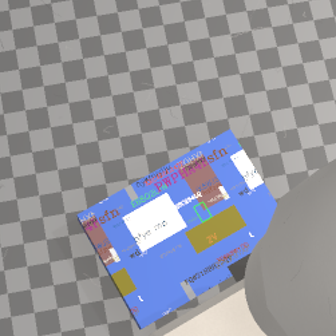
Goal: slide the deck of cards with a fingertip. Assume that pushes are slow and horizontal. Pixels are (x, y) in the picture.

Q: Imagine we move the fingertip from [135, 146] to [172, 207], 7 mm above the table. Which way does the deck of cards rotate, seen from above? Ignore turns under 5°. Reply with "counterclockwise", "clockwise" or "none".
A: none
